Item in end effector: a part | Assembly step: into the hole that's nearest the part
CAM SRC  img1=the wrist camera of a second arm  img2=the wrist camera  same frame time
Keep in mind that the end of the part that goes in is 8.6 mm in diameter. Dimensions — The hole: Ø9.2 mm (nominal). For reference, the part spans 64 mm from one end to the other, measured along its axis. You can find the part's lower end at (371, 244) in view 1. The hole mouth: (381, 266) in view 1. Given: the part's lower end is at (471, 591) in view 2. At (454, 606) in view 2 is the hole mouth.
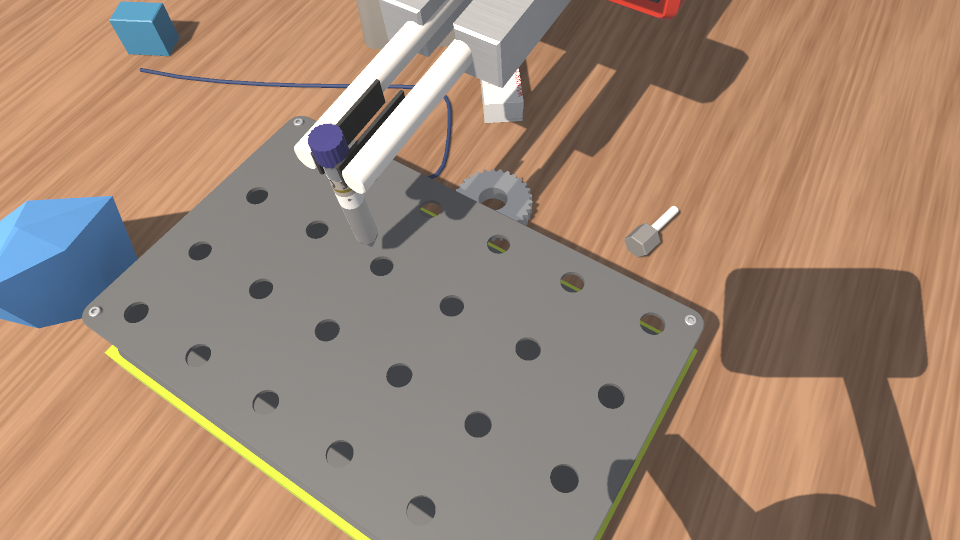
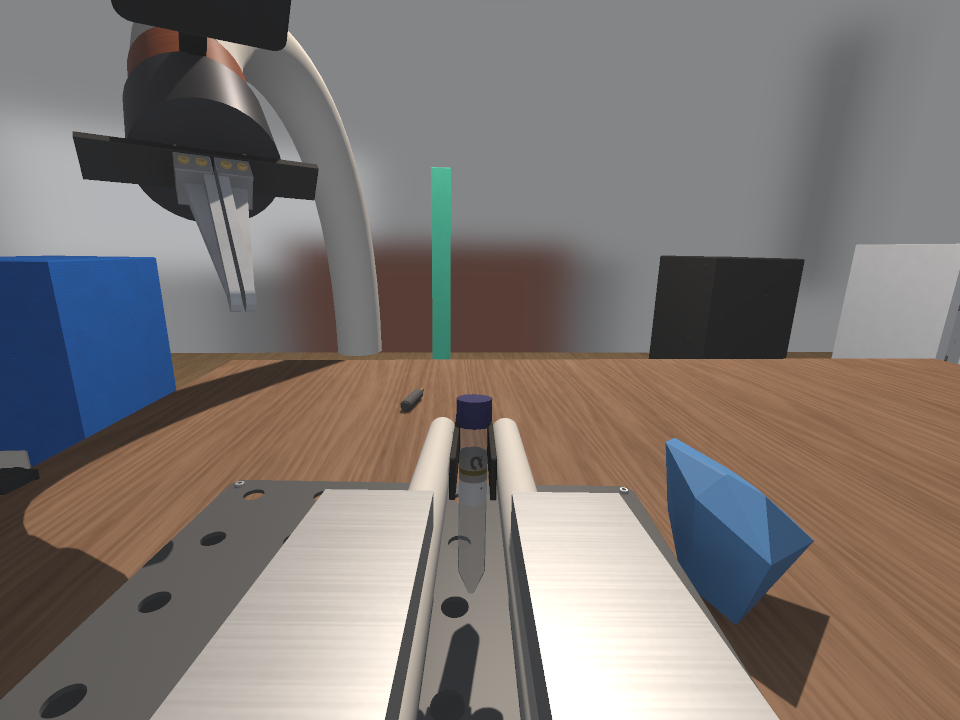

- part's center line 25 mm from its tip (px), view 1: (355, 208)
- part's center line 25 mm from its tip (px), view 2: (472, 518)
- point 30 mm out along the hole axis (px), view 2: (455, 526)
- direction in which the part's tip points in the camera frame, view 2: [-0.02, 0.99, 0.15]
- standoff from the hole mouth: 8 mm
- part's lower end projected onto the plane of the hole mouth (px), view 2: (470, 612)
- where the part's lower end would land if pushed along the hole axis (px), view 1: (374, 256)

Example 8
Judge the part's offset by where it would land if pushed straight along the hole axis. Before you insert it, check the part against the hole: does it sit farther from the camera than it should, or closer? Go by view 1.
Farther

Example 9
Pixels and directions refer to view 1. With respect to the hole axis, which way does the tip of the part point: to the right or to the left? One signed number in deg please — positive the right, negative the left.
4

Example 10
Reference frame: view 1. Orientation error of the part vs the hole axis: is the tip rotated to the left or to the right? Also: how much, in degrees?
4 deg right

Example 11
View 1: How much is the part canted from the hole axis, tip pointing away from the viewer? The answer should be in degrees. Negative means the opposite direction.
3

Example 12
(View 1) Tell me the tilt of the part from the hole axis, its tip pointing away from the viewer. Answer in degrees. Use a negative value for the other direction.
3

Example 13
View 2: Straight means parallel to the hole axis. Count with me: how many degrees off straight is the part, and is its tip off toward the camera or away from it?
5 degrees, toward the camera.

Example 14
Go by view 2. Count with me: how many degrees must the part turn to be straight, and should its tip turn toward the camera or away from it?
5 degrees, away from the camera.
